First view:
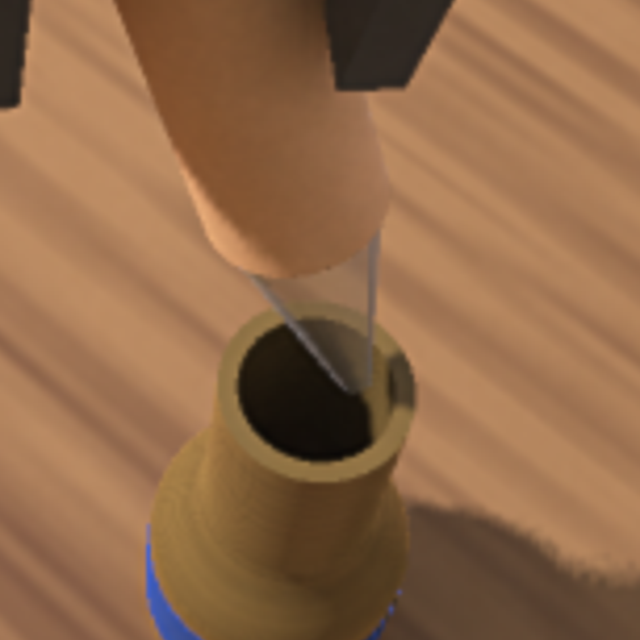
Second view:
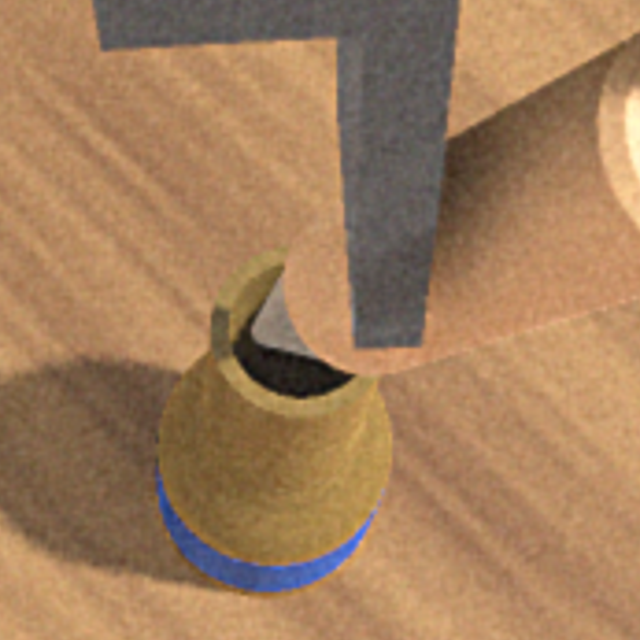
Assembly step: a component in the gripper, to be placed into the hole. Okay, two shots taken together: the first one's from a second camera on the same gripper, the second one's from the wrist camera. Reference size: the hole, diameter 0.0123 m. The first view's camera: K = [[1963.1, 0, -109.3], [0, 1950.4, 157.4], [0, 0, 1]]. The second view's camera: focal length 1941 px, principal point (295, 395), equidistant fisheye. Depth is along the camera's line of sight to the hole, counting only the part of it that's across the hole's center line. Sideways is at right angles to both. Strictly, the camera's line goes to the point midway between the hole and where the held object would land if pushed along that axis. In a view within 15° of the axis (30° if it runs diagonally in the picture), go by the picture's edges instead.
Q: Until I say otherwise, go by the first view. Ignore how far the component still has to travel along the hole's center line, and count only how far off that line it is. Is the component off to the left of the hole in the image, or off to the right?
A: It's off to the right.
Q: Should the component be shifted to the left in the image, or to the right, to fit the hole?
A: It should be shifted to the left.
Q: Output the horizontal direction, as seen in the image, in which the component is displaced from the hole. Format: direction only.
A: right
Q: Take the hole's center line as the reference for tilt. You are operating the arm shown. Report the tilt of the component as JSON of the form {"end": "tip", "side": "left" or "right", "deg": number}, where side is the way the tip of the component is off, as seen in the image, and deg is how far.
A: {"end": "tip", "side": "right", "deg": 18}
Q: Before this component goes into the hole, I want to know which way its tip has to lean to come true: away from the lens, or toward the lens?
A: Away from the lens
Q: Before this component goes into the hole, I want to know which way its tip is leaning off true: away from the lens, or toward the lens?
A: Toward the lens
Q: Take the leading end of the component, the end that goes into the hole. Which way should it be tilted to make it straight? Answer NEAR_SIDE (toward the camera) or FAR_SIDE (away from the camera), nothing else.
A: FAR_SIDE
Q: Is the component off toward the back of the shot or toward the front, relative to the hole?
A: Toward the back
